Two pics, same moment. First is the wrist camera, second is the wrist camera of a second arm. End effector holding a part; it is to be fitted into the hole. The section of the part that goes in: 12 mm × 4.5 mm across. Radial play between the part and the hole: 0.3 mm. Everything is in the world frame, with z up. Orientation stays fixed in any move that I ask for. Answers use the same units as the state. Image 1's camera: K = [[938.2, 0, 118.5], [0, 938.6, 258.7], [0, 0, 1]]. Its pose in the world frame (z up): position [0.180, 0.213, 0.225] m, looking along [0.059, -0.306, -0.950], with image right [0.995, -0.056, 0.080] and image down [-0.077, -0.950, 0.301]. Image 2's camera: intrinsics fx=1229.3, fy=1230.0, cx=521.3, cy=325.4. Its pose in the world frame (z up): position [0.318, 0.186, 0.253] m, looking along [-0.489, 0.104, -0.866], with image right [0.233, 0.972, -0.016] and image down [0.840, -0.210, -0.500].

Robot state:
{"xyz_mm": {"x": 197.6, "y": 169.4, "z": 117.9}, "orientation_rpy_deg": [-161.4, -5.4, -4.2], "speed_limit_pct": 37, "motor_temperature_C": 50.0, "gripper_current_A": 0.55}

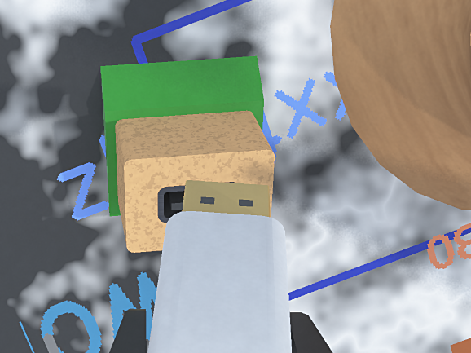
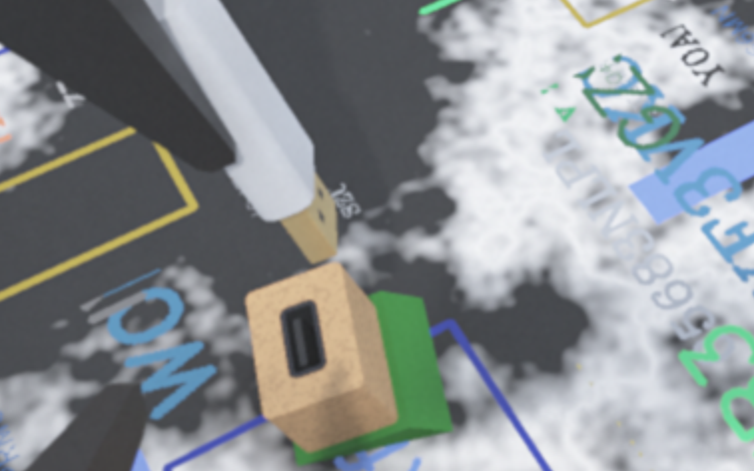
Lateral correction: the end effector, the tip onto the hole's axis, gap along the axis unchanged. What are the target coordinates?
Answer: {"x": 198.1, "y": 154.3, "z": 114.0}
